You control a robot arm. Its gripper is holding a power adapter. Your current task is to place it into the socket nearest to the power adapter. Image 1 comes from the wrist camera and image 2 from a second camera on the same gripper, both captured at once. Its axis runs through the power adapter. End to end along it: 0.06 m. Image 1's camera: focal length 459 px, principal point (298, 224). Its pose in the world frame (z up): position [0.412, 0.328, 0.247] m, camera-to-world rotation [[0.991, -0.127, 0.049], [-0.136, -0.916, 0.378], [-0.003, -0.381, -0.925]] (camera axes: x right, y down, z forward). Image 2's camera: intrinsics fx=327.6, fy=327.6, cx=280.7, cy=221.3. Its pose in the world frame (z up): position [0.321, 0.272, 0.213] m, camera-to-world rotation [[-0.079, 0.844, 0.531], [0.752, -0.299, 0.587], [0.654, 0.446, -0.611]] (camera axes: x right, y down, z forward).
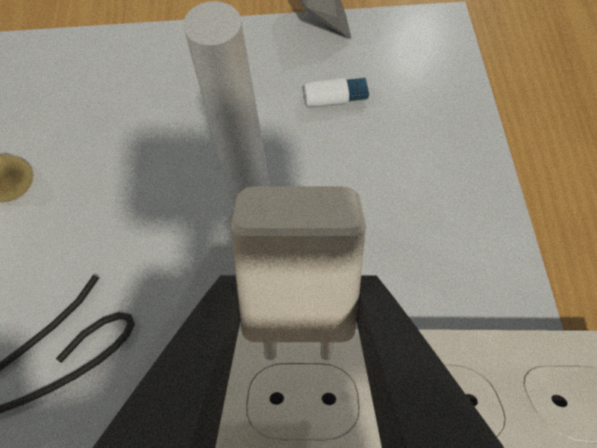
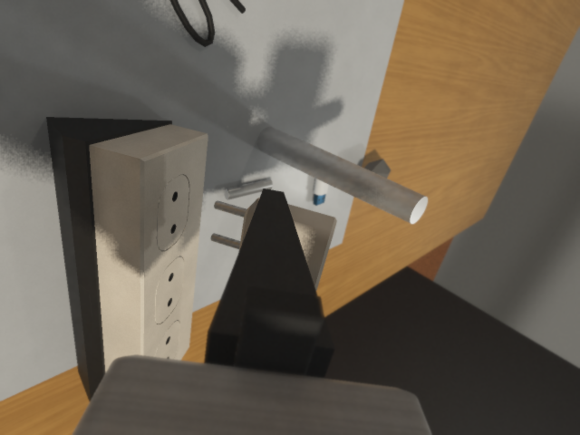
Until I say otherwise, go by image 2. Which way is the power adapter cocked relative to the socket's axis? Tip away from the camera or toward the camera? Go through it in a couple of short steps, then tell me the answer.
If it were straight, the power adapter would be seen about 72° from end-on
It's seen about 70° from end-on
Its back end leans 72 - 70 = 2° toward the camera, so its tip points away from the camera
=> away
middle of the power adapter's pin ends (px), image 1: (298, 356)
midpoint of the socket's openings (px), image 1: (302, 398)
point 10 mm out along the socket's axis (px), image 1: (303, 380)
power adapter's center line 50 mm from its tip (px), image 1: (298, 237)
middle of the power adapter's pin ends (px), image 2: (213, 221)
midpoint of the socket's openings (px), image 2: (174, 213)
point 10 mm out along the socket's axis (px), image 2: (191, 218)
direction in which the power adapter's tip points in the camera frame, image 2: [-0.95, -0.28, 0.16]
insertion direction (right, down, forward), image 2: [-0.96, -0.27, 0.12]
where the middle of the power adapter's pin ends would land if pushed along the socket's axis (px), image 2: (174, 210)
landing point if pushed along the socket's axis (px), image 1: (298, 397)

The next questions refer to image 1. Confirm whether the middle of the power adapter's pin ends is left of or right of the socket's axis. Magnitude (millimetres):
left, 1.6 mm
